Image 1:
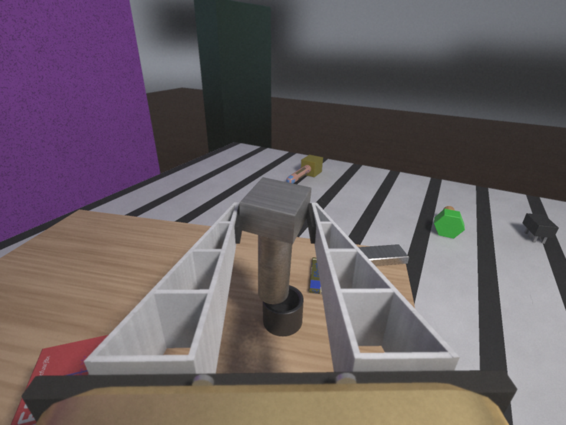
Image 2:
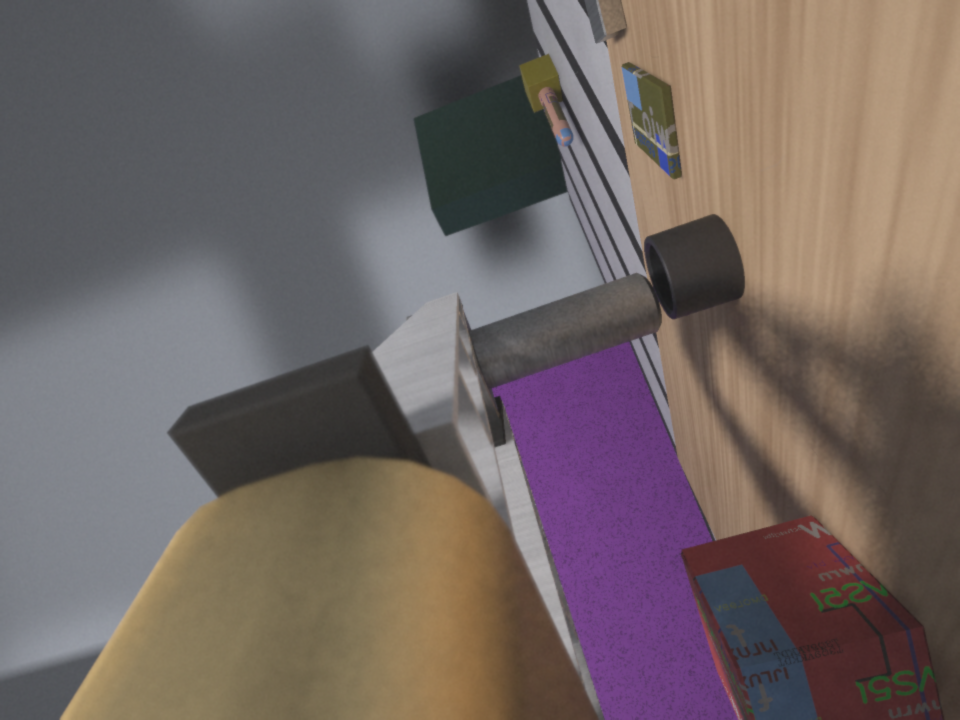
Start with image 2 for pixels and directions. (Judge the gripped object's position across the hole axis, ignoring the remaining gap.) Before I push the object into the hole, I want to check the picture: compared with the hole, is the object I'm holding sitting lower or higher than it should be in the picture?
lower
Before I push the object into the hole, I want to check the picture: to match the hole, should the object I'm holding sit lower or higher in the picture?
higher
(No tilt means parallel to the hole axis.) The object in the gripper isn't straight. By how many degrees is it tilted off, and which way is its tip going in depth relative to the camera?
5.5°, tip away from the camera
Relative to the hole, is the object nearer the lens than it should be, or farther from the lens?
Farther
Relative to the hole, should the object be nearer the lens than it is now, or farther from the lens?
Nearer
